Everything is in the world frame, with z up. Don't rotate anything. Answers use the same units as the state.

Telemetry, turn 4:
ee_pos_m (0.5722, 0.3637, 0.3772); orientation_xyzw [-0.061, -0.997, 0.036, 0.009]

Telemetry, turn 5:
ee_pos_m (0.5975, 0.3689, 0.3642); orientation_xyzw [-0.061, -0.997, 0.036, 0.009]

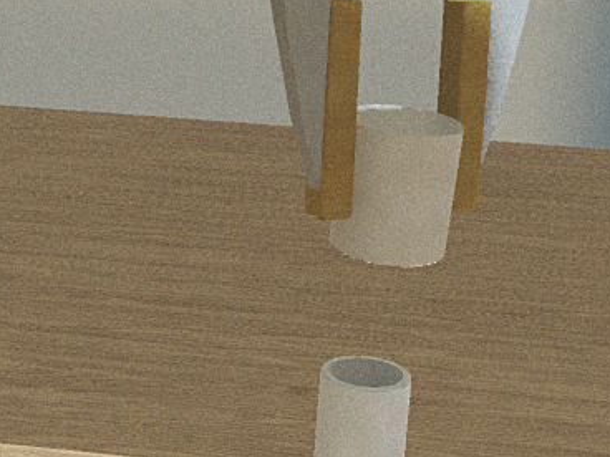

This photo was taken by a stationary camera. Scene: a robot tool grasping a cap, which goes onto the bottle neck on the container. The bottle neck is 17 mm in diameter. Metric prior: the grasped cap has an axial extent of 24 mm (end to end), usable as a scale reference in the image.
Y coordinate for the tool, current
0.3689
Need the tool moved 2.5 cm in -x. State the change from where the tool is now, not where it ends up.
(-0.0250, 0.0000, 0.0000)
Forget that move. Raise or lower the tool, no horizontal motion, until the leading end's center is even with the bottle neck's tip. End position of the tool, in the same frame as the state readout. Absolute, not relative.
(0.5975, 0.3689, 0.3385)
